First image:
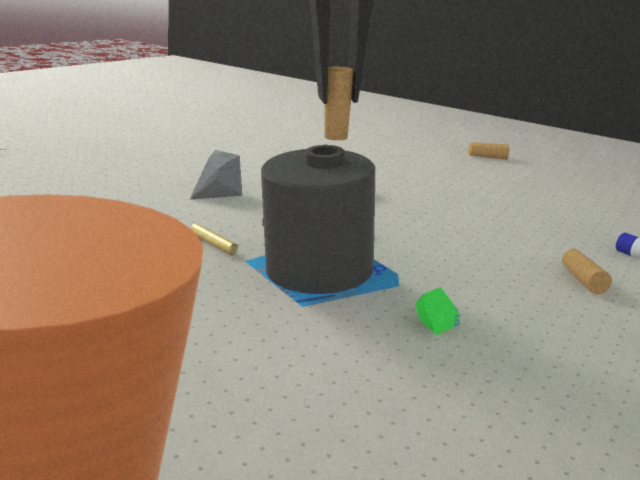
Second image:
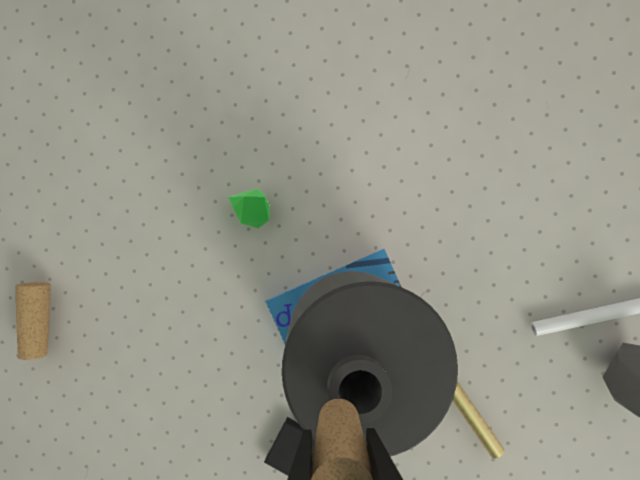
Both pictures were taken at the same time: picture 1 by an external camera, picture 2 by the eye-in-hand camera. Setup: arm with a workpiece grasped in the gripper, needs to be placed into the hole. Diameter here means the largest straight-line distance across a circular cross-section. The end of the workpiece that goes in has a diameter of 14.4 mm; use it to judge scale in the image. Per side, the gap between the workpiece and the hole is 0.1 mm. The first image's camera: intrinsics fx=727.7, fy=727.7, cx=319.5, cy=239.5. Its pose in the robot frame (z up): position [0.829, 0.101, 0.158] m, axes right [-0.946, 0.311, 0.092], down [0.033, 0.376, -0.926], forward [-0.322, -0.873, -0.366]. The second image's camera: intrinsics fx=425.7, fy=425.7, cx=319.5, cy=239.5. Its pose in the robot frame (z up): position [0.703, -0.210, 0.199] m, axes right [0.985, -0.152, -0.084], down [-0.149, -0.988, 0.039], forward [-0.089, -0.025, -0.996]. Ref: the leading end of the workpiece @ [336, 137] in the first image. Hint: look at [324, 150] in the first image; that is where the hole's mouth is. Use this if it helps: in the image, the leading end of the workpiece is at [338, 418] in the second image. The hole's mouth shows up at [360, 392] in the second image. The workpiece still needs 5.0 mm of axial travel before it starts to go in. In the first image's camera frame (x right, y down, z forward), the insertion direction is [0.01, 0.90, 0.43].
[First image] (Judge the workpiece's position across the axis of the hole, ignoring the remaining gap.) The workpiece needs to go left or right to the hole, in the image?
Left

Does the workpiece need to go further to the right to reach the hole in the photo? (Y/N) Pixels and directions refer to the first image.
N

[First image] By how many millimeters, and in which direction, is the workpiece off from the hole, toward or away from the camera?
7.8 mm away from the camera

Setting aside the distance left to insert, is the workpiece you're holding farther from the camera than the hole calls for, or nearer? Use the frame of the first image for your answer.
Farther

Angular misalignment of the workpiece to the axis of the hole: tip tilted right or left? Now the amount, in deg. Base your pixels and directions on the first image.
left, 3 deg

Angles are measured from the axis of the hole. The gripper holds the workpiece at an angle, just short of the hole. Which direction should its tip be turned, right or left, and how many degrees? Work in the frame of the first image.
Right, 3 degrees

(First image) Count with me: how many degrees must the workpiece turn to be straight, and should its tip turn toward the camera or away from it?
3 degrees, away from the camera.
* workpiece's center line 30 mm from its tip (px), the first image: [338, 83]
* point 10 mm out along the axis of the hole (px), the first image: [324, 133]
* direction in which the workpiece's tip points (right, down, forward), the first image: [-0.03, 0.92, 0.39]
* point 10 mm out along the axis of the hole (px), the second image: [364, 403]
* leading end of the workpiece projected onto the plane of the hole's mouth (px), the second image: [337, 412]
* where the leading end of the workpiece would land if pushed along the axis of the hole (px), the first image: [336, 146]
